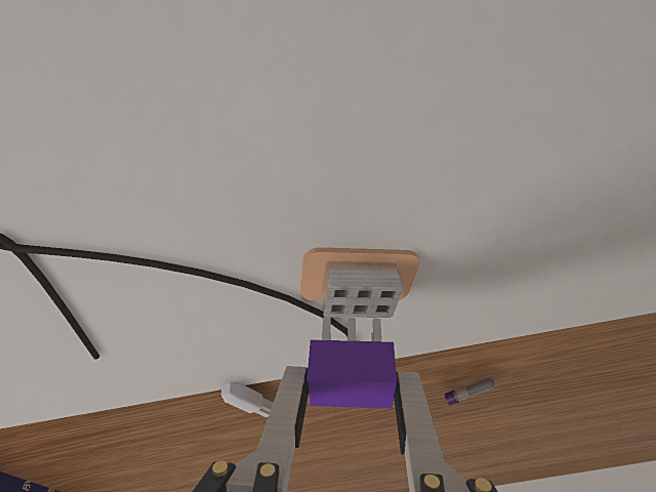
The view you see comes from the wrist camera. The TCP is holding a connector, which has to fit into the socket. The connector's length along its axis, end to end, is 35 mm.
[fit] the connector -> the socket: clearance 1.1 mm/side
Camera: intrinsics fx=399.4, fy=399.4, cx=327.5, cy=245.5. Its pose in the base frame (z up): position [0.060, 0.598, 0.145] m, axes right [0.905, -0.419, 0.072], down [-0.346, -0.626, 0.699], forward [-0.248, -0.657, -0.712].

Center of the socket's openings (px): [362, 302]
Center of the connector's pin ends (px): [351, 327]
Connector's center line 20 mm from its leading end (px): [351, 364]
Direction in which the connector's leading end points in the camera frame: [0.05, -0.70, 0.72]
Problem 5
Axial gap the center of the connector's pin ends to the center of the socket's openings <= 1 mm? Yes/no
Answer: No
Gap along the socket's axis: 13.1 mm
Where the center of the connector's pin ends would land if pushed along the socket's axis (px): [348, 305]
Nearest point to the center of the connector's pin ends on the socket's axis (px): [365, 323]
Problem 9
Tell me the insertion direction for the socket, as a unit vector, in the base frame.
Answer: [0.00, 0.00, -1.00]
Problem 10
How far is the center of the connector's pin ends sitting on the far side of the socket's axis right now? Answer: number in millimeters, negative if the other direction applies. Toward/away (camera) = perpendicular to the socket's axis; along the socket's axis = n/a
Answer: 1.3
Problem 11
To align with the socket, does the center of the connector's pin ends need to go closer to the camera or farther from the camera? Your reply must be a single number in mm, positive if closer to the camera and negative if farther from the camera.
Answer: 1.3
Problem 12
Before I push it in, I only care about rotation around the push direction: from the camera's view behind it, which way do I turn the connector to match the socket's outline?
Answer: Clockwise
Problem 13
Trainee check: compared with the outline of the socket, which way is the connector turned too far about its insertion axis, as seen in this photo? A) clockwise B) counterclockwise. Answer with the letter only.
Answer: B
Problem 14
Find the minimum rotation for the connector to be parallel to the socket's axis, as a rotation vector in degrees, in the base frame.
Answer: [3, 6, 0]
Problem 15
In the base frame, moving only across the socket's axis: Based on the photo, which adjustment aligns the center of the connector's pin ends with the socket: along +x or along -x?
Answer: +x
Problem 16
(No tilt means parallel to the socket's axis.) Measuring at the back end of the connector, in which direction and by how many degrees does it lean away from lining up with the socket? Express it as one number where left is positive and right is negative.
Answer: +7°
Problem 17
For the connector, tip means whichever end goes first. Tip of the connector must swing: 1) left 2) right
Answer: 1
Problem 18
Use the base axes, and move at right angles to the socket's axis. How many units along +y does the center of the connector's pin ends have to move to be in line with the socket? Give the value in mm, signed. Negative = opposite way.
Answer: -0.9
